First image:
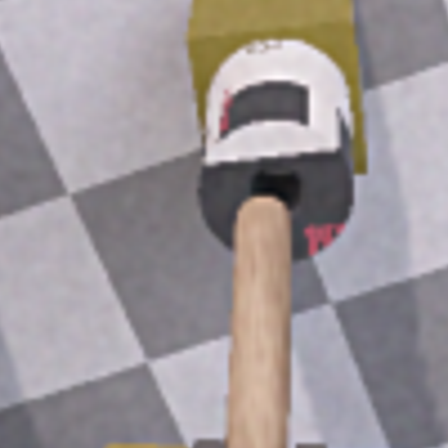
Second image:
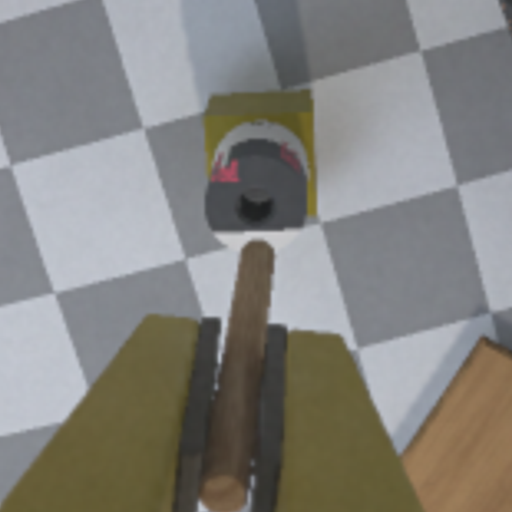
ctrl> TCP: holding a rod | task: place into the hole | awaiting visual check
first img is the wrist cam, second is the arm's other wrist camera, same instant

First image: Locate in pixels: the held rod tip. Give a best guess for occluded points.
[263, 218]
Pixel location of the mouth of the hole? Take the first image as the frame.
[276, 193]
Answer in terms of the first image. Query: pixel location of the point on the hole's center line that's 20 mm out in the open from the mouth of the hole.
[272, 301]
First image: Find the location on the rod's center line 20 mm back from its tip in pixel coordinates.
[260, 341]
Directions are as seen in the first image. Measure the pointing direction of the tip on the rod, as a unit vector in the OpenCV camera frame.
[0.02, -0.58, 0.81]
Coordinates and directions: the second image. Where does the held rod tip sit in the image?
[257, 254]
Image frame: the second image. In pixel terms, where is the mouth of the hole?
[255, 205]
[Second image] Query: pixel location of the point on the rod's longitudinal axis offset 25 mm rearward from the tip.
[248, 323]
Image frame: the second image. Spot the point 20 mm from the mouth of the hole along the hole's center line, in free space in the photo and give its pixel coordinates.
[249, 254]
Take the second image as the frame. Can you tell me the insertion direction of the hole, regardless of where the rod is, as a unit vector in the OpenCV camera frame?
[0.07, -0.20, 0.98]
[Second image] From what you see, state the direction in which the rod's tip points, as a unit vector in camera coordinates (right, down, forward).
[0.08, -0.19, 0.98]
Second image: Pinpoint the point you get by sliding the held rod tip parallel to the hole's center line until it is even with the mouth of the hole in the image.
[260, 227]
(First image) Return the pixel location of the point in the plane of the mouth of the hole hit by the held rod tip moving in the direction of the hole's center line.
[265, 162]
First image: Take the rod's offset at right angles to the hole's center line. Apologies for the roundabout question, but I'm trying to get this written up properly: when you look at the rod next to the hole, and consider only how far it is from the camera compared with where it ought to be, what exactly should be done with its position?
Move it farther from the camera
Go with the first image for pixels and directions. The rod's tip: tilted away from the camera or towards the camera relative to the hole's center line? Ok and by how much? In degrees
1.0° towards
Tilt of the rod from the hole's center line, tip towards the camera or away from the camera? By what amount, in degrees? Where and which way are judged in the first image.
1.0° towards
